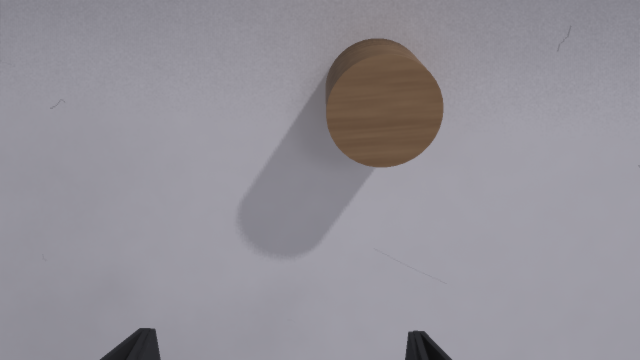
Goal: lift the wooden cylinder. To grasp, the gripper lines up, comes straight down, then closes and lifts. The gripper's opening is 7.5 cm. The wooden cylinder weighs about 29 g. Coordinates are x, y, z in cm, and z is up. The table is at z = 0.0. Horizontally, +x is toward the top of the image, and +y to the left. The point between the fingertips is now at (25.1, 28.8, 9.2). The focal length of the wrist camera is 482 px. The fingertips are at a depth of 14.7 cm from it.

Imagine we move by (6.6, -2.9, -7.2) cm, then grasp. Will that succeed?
Yes.

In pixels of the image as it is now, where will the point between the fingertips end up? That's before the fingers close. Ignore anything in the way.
(366, 79)

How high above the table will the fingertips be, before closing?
2.1 cm
